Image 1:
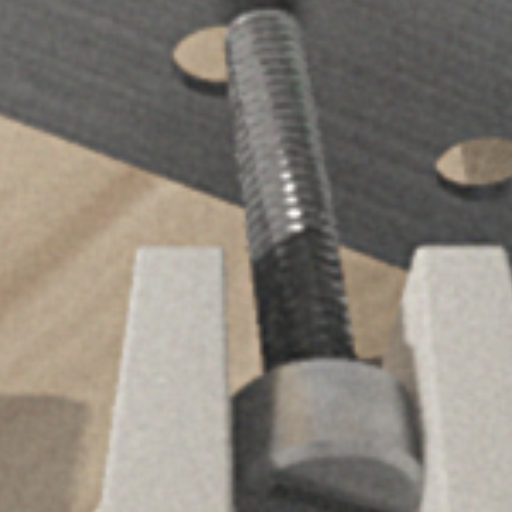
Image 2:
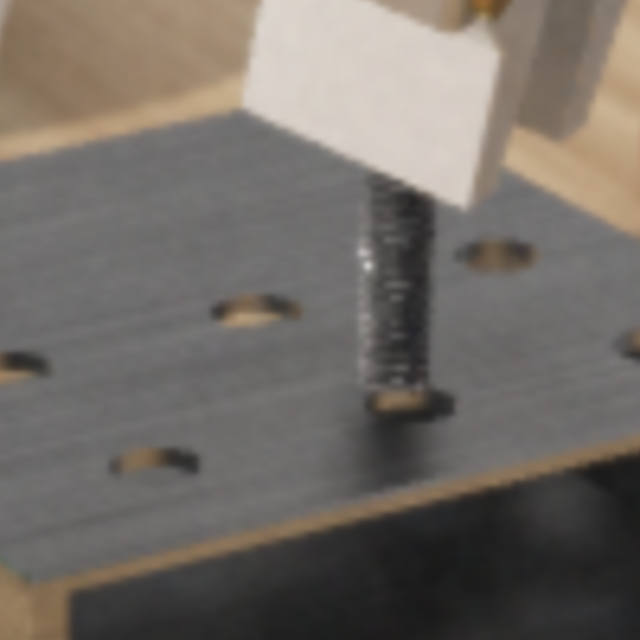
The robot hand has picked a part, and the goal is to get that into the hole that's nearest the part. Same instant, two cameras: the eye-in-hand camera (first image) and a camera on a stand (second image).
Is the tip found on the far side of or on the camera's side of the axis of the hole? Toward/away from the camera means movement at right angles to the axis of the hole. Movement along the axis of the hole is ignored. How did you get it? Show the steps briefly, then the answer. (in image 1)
Image 1: tip at [264, 36], hole at [224, 62]
Image 2: tip at [392, 383], hole at [412, 404]
Let g be the gap along the axis, d the offset away from image 1's camera, and s the offset to the right in image 1
s ≈ 3.0 mm
In image 1 it looks -1.8 mm out along the axis: 0.75 g + 0.67 d - 0.01 s = -1.8
In image 2 it looks 1.7 mm out along the axis: 0.92 g - 0.14 d + 0.35 s = 1.7
Solving: g = 0.3 mm, d = -2.9 mm
So: camera's side

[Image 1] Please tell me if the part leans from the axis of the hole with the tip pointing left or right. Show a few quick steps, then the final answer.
Tip at [264, 36]
30 mm back along its center line: [316, 413]
If it were straight, that would be at [290, 414]
The difference has a component of 25.9 px right
At about 16.98 px/mm, that's 25.9 / 16.98 = 1.5 mm
Its tail end leans asin(1.5 / 30) = 3° that way, so its tip points left
So: left

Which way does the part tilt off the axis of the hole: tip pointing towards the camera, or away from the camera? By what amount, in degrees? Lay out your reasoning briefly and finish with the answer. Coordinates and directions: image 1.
If it were straight, the part would be seen about 47° from end-on
It's seen about 48° from end-on
Its tail end leans 48 - 47 = 1° away from the camera, so its tip points towards the camera
So: towards, 1 degree
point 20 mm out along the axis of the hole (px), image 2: [414, 168]
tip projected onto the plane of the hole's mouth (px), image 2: [392, 386]
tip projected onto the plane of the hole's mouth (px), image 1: [263, 33]

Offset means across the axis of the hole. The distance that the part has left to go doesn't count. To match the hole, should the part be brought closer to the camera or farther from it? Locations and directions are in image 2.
Closer

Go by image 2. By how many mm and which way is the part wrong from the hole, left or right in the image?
1.6 mm left
